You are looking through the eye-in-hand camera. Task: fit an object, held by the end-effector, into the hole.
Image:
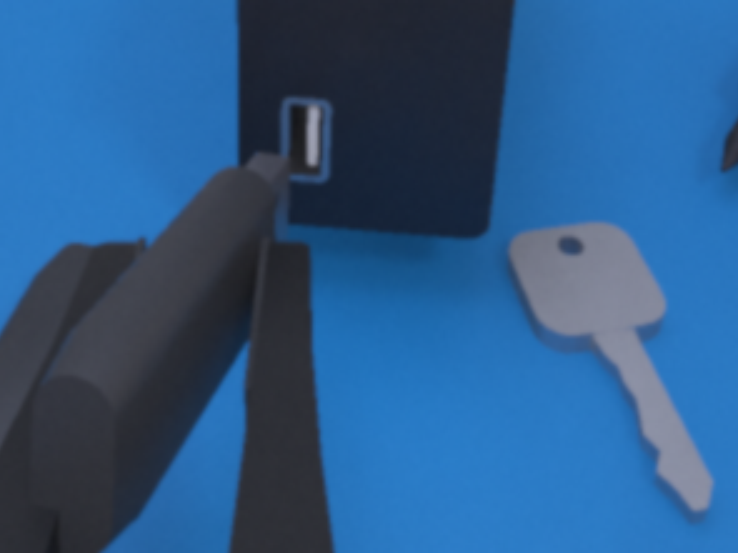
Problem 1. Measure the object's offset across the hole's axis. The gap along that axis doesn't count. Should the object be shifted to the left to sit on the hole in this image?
No
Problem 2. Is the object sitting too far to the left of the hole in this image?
Yes
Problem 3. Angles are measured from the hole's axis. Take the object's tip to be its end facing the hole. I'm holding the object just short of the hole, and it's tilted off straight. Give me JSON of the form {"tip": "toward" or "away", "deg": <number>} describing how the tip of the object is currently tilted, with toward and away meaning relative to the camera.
{"tip": "away", "deg": 17}
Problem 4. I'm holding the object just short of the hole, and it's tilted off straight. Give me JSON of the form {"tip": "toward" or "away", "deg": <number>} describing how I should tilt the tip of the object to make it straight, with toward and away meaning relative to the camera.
{"tip": "toward", "deg": 17}
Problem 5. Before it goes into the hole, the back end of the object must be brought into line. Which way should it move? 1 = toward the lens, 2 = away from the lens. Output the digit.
2
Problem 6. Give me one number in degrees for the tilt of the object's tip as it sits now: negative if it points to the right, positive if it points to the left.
-13°
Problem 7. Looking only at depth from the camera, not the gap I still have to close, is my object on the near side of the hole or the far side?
It's on the near side.
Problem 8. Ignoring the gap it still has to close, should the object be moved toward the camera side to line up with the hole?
No
